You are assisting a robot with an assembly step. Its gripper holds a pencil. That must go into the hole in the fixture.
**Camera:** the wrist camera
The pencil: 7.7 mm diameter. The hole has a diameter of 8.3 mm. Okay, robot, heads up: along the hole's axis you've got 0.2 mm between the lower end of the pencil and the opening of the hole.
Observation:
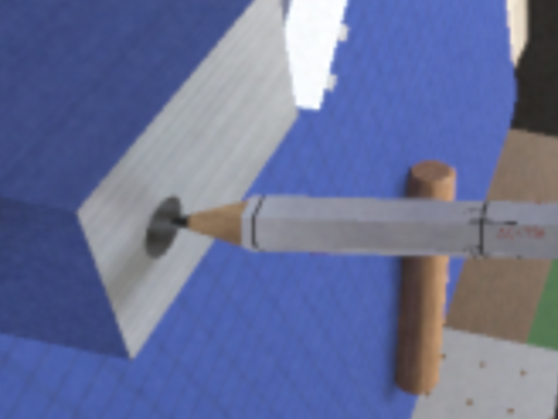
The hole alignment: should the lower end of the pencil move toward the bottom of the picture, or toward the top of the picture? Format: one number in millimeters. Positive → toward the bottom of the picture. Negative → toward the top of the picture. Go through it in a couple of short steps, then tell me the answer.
Leading end at (172, 221), hole at (164, 227)
Gap along the axis ≈ 0.2 mm
Pushed straight in, it lands at (170, 221)
Its miss has a component of 7.6 px toward the top of the picture
Scale that way ≈ 8.03 px/mm
Offset = 7.6 / 8.03 = 0.9 mm
=> 0.9

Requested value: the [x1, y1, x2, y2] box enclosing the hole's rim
[144, 196, 182, 259]

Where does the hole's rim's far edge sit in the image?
(178, 230)

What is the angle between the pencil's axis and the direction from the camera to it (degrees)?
64

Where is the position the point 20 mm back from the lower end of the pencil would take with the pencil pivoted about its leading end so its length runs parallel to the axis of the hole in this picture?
(319, 251)

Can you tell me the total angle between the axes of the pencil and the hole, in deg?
10

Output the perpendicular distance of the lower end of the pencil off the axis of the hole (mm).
1.5
